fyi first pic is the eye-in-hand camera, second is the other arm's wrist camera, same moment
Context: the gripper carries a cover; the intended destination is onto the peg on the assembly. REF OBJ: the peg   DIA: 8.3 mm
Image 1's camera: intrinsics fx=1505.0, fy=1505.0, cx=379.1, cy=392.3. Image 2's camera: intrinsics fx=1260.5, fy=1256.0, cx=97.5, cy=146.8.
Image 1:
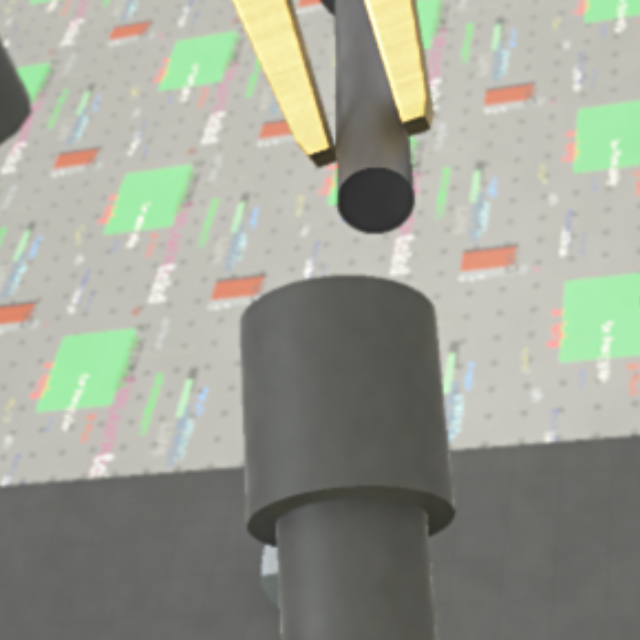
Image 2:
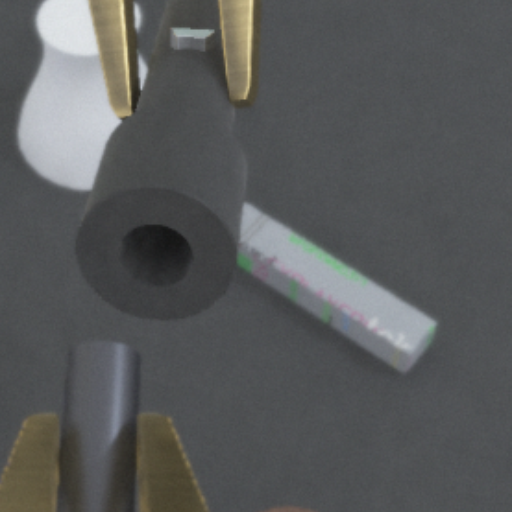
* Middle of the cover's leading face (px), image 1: (337,319)
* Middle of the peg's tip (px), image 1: (375,201)
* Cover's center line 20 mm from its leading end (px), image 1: (350,509)
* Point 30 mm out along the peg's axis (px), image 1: (384,379)
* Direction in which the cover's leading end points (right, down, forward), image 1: [-0.07, -0.92, 0.40]
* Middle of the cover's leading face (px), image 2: (155,255)
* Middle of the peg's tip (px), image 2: (104,357)
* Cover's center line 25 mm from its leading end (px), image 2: (176,155)
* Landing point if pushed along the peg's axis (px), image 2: (151,370)
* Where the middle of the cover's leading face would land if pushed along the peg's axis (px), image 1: (337,236)

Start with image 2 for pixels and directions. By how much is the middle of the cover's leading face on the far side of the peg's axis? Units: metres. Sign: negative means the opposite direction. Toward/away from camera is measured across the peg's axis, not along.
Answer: 0.0028

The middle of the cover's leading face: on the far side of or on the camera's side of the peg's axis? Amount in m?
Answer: 0.0028 m to the far side

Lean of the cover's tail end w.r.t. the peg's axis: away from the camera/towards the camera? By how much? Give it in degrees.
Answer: 27° away

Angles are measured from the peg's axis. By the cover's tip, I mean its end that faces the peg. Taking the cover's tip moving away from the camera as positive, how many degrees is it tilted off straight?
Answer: -27°

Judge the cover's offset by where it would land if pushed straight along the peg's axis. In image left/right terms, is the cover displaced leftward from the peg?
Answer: No

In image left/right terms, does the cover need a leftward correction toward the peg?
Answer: Yes
